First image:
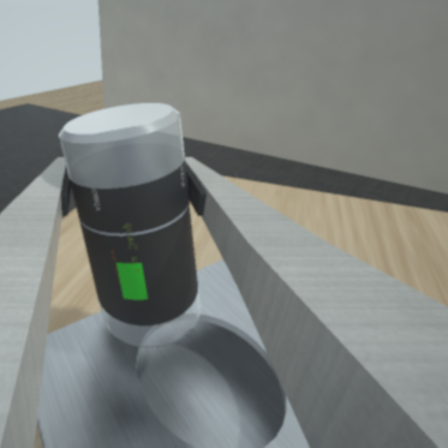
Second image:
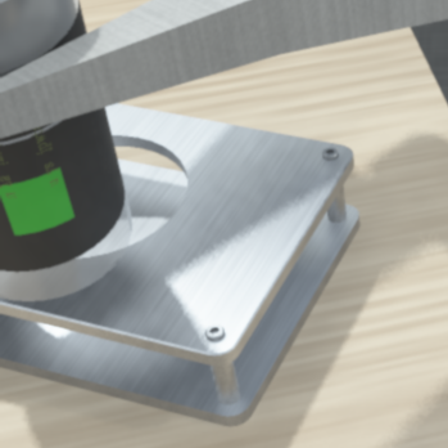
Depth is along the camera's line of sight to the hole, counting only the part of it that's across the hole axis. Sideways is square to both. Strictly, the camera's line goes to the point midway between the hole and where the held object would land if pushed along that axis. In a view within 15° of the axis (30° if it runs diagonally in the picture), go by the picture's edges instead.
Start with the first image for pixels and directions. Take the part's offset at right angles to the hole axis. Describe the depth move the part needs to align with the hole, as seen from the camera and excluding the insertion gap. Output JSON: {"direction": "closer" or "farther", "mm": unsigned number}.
{"direction": "closer", "mm": 15.5}

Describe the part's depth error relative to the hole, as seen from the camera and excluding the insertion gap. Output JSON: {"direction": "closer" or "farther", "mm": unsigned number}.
{"direction": "farther", "mm": 15.5}

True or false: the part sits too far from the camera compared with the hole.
True

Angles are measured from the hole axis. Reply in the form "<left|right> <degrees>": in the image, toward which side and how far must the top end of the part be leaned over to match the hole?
right 8

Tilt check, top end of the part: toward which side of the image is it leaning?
Left

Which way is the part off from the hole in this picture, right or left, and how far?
Left, 20.9 mm

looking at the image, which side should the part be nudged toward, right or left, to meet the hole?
right

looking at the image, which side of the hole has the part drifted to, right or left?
left
